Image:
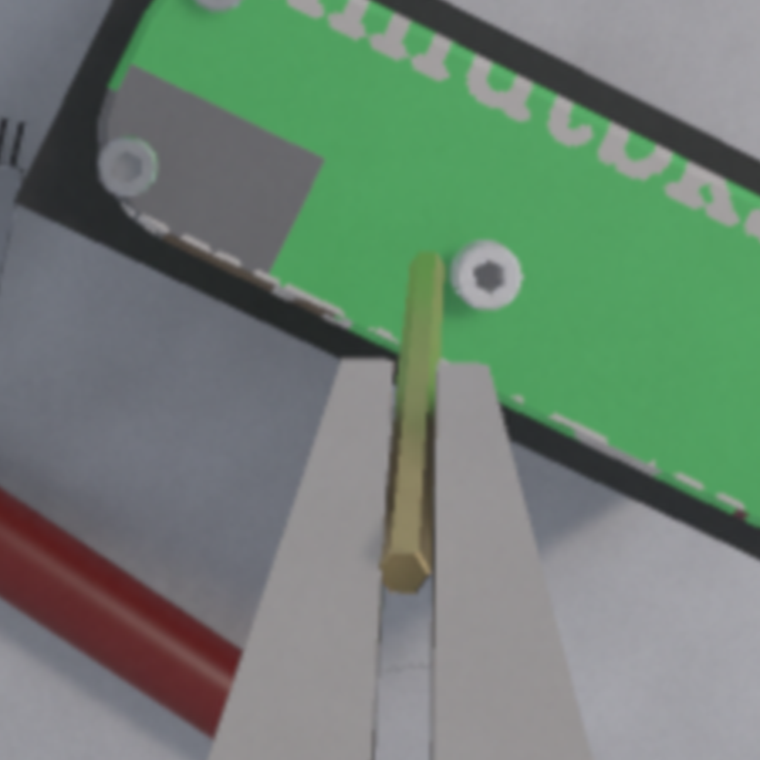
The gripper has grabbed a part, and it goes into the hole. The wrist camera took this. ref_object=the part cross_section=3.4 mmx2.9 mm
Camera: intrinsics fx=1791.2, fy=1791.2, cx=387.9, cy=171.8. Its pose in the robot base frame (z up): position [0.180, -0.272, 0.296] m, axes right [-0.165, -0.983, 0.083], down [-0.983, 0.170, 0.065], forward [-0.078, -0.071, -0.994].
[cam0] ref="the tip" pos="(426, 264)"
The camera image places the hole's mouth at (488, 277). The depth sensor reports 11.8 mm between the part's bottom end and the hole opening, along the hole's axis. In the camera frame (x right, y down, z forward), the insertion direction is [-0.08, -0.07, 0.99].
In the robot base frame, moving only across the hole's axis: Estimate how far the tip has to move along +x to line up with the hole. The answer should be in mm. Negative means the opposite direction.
-4.0
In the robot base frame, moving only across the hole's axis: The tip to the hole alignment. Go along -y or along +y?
-y
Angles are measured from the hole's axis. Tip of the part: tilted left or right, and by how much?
Right by 7°
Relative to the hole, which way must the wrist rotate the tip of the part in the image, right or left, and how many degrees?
Left, 7 degrees
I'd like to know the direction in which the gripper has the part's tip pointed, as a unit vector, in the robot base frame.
[0.14, -0.15, -0.98]
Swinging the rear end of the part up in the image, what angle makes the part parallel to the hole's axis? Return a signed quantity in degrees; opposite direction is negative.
9
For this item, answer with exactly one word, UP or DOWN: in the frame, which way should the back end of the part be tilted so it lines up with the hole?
UP
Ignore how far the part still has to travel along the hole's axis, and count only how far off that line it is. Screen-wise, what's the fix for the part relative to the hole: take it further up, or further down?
Take it further down on the screen.
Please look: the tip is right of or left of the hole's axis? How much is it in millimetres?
7.8 mm left
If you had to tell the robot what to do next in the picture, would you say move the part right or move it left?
I'd say move it right.
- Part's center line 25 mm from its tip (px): (420, 346)
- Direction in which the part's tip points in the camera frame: [0.04, -0.23, 0.97]
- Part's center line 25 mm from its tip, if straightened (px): (457, 299)
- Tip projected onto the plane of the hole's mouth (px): (415, 251)
